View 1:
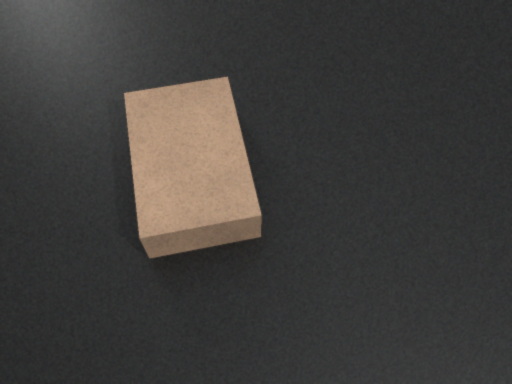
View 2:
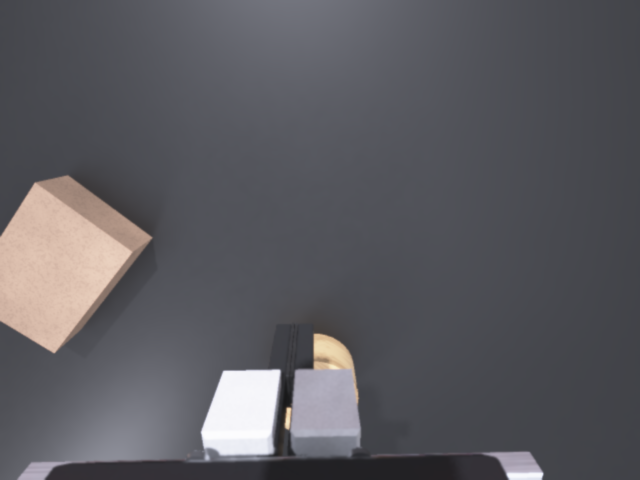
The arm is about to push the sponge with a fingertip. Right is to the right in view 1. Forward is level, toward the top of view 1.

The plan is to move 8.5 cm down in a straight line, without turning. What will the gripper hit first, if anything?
Nothing
